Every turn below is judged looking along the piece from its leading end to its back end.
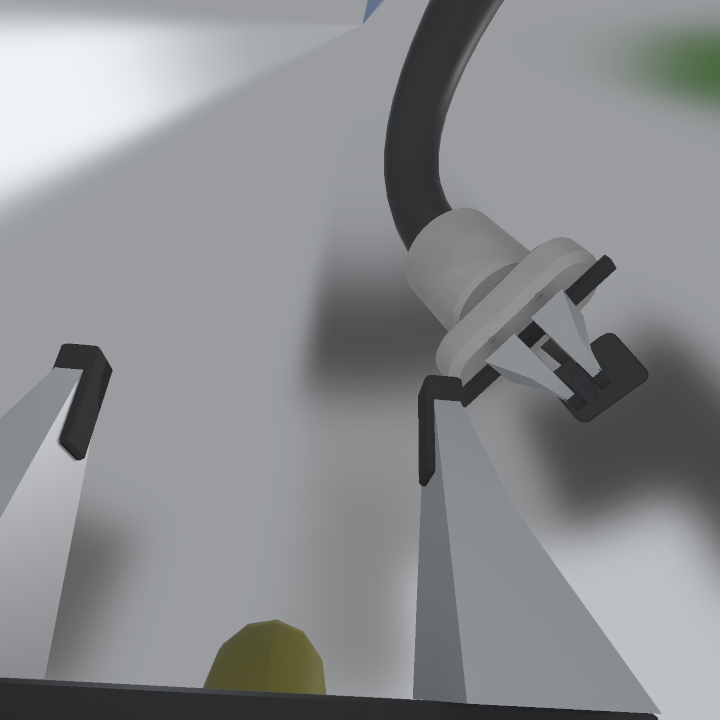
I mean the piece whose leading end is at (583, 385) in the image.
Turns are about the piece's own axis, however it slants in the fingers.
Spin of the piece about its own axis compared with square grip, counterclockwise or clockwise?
clockwise
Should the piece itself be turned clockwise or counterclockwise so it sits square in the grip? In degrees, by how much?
14° counterclockwise
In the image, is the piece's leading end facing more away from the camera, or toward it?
toward
